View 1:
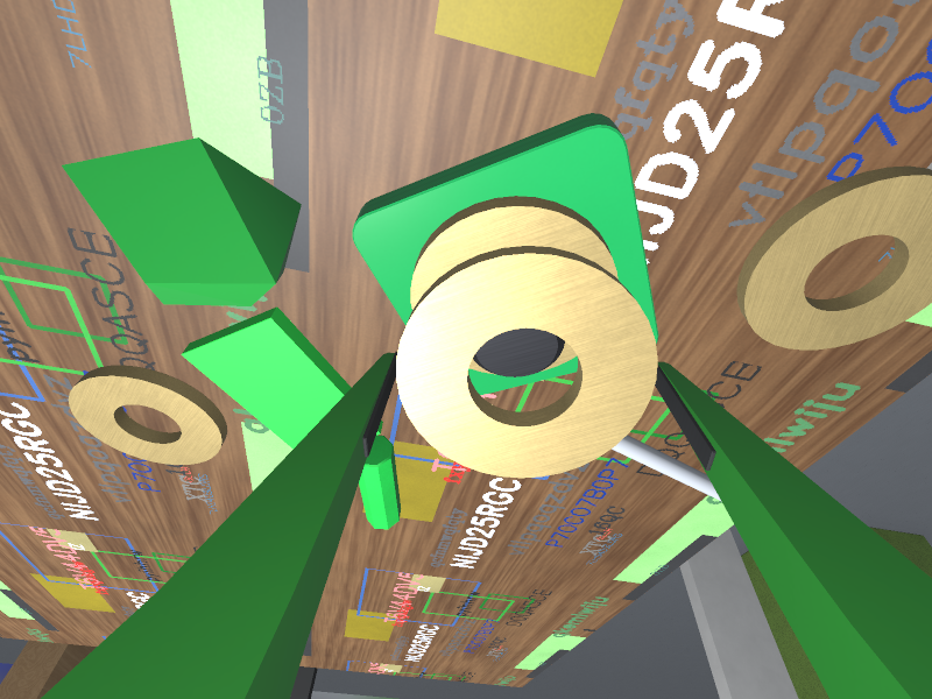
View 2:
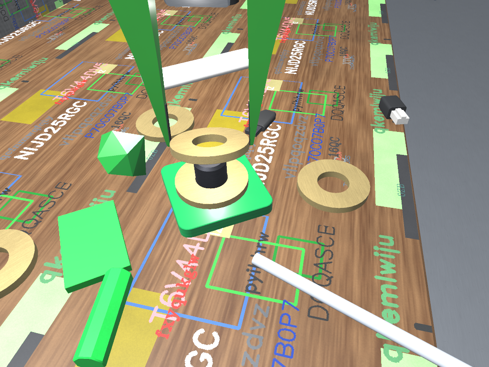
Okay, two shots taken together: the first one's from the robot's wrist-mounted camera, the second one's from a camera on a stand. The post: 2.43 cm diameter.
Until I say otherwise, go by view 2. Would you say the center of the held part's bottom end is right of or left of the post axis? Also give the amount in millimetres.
1 mm right

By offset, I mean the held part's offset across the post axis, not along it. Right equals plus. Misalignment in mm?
1 mm

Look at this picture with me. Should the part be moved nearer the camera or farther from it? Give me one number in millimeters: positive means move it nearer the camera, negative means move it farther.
+2 mm

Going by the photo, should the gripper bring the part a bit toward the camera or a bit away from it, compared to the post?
A bit toward the camera, 2 mm.

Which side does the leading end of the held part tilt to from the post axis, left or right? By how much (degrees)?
1° left

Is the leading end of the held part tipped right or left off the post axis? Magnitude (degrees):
1° left

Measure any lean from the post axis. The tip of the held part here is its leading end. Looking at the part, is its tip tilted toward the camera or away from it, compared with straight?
toward

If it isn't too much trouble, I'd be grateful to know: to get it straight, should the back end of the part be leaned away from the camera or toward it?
Toward
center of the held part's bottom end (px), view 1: (522, 366)
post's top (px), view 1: (516, 348)
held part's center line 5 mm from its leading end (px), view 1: (524, 378)
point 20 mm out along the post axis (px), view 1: (520, 411)
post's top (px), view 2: (209, 158)
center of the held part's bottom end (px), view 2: (210, 148)
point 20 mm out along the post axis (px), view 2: (207, 136)
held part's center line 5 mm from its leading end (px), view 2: (209, 141)
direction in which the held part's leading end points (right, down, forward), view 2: [0.03, 0.88, 0.47]
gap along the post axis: 8 mm
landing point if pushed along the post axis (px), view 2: (211, 157)
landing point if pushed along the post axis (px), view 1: (520, 343)
